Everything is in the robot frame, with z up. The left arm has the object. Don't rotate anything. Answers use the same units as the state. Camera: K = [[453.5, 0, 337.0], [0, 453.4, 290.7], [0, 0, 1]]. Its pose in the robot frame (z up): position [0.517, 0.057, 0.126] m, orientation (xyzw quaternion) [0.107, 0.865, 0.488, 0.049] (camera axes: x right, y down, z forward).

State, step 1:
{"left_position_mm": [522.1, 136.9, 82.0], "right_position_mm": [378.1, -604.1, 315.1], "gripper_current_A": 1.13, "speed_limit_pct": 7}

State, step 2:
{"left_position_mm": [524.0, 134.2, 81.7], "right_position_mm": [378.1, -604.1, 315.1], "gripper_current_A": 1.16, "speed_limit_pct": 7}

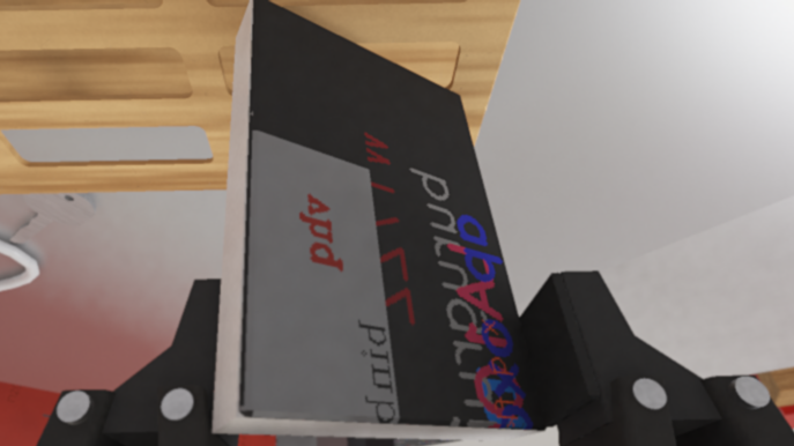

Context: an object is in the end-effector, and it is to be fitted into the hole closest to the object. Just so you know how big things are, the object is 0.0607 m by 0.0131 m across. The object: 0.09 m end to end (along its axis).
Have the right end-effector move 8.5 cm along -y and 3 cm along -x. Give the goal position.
[348.1, -689.1, 315.1]
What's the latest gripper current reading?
1.16 A
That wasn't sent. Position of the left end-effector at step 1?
[522.1, 136.9, 82.0]
